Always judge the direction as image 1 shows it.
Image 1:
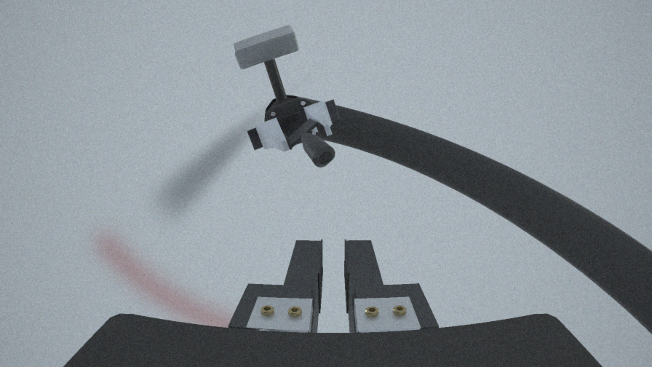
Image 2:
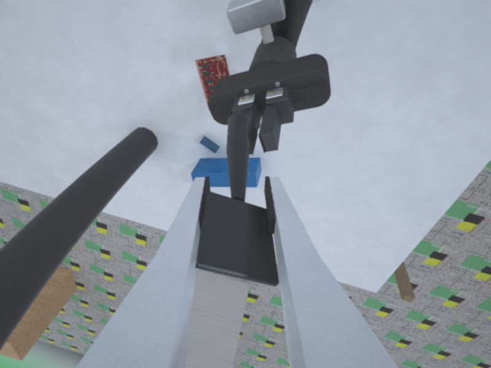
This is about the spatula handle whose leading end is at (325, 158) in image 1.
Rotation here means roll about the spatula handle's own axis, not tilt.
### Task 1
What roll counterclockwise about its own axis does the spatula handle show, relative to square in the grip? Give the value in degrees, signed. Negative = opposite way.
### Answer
22
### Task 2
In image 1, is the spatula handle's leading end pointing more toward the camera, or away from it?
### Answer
Toward
